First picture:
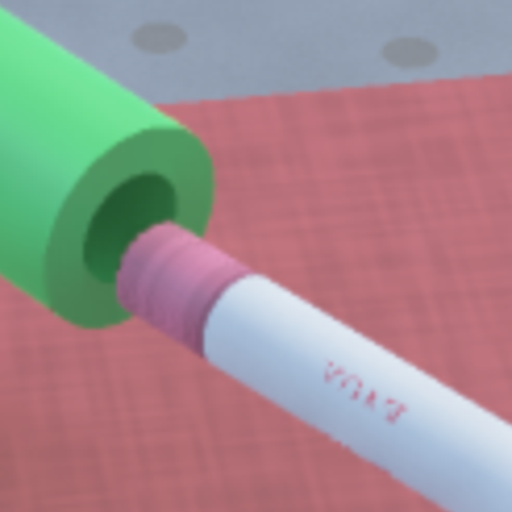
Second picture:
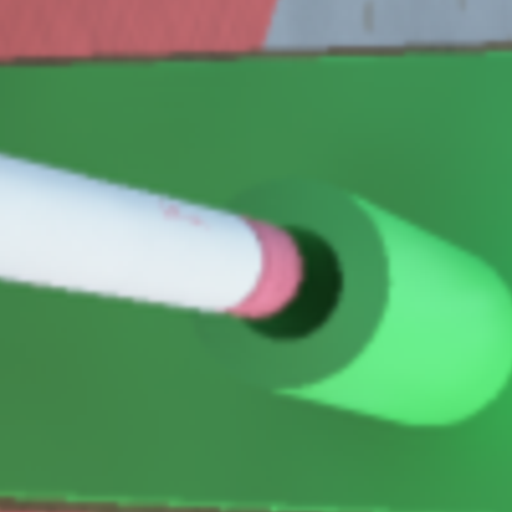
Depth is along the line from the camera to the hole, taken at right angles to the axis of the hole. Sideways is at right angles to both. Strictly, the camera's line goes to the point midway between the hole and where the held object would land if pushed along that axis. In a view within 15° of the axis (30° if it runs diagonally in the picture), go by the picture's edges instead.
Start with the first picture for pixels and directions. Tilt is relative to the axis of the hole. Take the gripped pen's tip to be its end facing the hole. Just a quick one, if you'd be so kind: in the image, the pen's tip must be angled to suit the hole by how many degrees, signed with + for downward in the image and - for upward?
-2°
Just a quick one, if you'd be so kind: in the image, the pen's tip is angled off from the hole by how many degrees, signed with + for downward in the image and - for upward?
+2°
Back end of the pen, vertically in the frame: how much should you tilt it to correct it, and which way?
2°, down
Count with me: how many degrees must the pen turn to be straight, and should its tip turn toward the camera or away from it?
2 degrees, away from the camera.
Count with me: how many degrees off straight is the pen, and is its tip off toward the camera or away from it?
2 degrees, toward the camera.
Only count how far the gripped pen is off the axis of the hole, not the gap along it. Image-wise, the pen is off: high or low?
Low
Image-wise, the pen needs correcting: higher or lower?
Higher
